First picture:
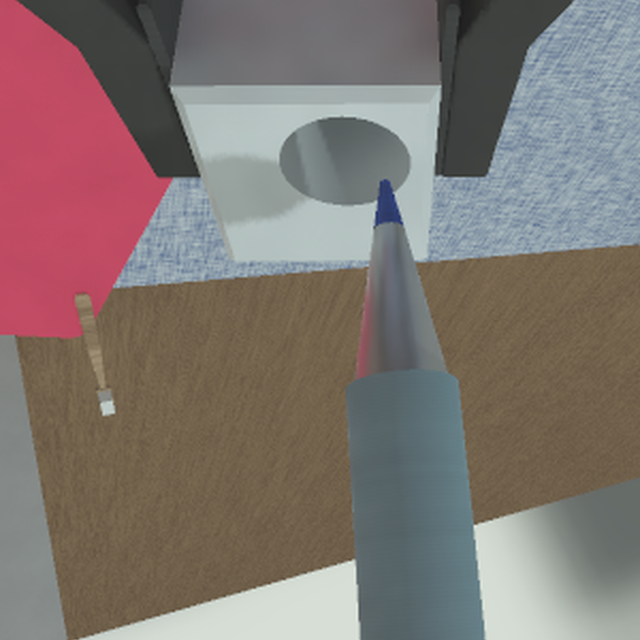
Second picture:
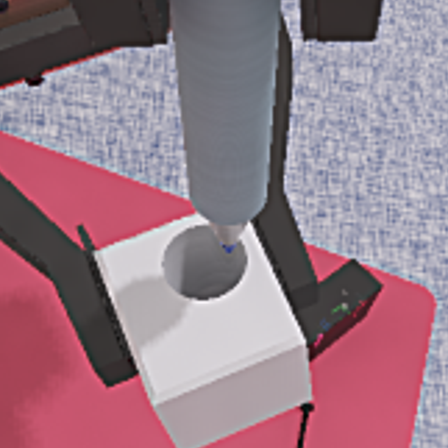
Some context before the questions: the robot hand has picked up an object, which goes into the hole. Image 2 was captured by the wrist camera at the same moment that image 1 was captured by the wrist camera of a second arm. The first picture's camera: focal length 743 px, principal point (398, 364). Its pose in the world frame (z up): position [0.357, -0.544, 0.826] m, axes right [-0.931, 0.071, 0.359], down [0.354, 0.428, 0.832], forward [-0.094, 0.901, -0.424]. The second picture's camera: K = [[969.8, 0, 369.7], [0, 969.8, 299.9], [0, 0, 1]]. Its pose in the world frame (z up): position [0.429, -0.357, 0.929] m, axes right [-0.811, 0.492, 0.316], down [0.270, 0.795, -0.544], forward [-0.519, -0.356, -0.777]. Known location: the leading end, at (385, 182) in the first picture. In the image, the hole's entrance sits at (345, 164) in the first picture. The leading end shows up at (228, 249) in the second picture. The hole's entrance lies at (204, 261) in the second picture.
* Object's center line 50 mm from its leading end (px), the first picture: (414, 533)
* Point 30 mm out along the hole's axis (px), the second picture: (183, 192)
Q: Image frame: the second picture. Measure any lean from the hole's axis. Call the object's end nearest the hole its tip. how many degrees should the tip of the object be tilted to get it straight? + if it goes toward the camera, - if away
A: +7°
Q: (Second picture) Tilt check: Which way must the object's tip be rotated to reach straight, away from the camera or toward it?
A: The tip must be rotated 7° toward the camera.
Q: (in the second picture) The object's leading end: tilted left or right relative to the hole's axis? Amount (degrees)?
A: Left, 5 degrees
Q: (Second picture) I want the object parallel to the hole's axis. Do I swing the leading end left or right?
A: Right
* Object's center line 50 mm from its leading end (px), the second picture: (227, 142)
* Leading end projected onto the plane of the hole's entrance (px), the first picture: (384, 168)
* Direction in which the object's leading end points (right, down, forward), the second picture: [-0.13, 0.32, 0.94]
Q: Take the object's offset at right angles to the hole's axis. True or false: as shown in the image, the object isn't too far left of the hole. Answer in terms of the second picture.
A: True
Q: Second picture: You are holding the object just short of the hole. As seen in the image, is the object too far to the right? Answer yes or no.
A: Yes
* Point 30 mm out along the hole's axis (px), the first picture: (341, 348)
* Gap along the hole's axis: 0.0026 m
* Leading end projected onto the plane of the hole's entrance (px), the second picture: (230, 255)
